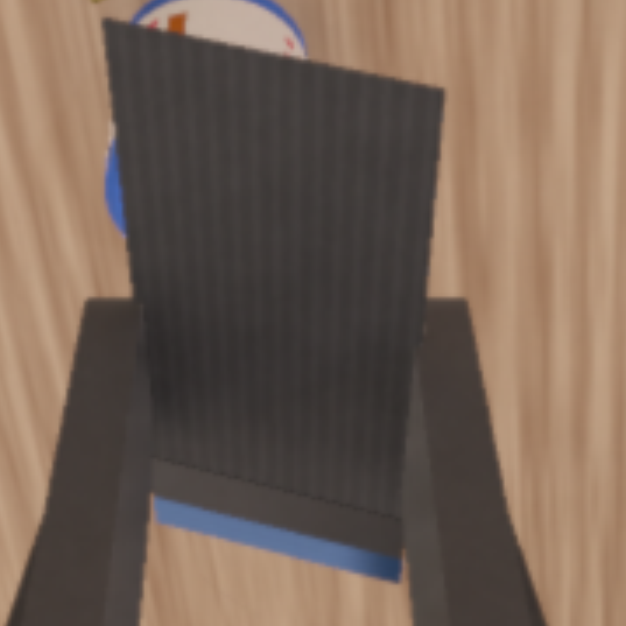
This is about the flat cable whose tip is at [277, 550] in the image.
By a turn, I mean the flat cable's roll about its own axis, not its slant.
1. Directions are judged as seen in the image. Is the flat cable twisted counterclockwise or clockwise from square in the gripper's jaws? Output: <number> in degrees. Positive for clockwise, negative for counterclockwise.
16.3
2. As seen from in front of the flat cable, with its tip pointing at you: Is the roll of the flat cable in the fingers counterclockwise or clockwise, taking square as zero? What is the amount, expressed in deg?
Counterclockwise, 16.3°
